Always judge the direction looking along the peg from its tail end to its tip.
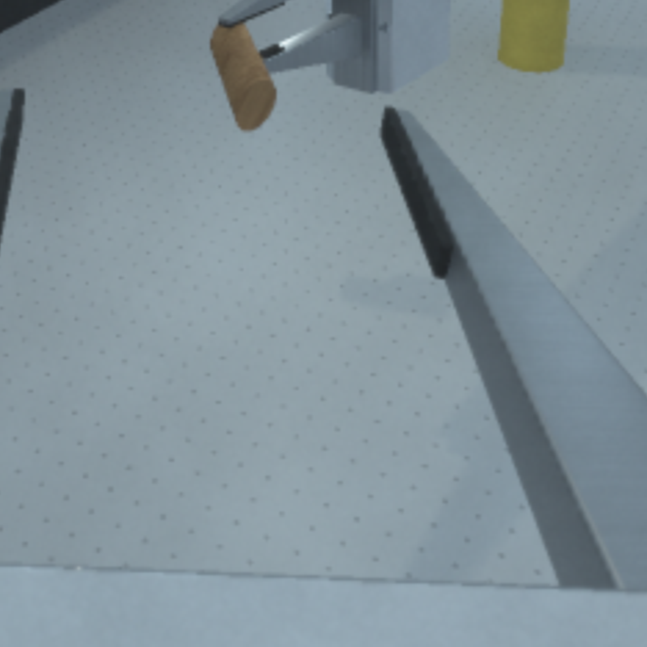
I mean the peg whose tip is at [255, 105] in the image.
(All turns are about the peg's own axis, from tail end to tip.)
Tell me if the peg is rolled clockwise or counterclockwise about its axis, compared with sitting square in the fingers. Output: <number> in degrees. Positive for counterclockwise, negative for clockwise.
29.4

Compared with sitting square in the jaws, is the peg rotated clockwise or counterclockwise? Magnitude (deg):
Counterclockwise, 29.4°
